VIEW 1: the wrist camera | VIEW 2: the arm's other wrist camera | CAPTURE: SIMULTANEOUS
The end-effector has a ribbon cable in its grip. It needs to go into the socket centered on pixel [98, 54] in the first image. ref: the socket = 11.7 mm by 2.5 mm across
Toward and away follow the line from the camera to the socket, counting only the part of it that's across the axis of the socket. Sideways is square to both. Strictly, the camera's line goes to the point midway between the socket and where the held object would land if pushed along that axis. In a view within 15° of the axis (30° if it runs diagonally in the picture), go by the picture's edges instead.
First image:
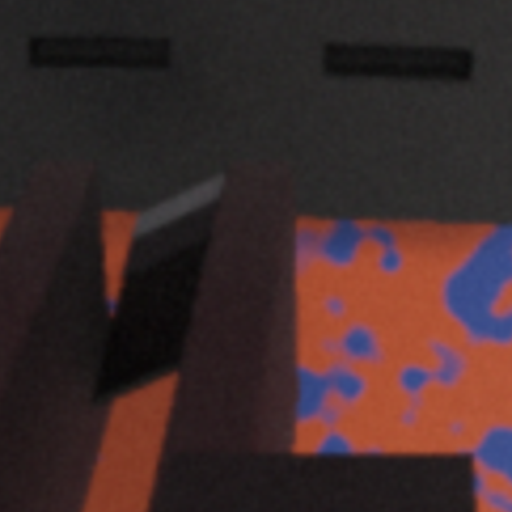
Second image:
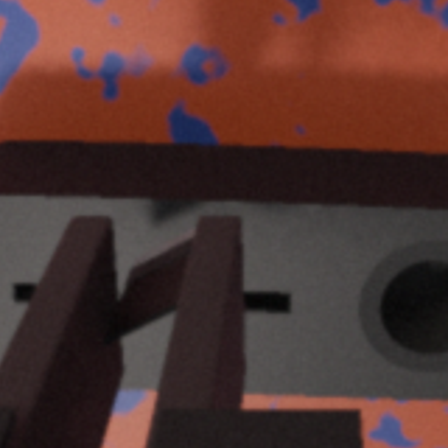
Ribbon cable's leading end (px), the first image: (194, 195)
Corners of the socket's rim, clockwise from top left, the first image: (28, 38), (169, 41), (169, 71), (29, 67)
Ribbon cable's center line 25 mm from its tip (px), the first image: (157, 363)
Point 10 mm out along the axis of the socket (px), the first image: (78, 91)
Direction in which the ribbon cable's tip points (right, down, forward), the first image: [0.00, -0.51, 0.86]
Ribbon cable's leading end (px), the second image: (173, 243)
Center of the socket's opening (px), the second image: (244, 301)
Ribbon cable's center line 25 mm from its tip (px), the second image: (149, 315)
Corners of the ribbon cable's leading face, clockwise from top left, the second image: (135, 258), (208, 220), (213, 228), (140, 266)
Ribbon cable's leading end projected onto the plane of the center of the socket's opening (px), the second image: (178, 227)
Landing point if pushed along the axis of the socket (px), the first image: (201, 174)
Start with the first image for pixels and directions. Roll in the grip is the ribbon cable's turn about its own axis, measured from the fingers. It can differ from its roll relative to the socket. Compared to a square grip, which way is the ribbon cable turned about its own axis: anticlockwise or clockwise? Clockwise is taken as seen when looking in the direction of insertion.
Anticlockwise
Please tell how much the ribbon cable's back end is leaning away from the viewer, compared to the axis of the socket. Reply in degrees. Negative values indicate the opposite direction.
6
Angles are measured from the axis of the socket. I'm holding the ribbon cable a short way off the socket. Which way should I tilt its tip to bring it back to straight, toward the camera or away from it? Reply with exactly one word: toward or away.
away
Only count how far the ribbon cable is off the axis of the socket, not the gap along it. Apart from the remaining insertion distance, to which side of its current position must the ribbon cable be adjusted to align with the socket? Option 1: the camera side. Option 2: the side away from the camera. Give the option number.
1
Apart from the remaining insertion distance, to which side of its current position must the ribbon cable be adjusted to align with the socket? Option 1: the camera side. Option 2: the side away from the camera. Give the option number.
1
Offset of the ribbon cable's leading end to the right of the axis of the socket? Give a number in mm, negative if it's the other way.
12
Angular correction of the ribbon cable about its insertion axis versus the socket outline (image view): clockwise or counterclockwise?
clockwise
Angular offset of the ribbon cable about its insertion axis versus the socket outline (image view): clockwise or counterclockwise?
counterclockwise
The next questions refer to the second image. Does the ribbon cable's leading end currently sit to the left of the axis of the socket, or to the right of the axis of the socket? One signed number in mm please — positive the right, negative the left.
-10
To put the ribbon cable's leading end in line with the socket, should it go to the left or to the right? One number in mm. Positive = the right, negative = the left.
10
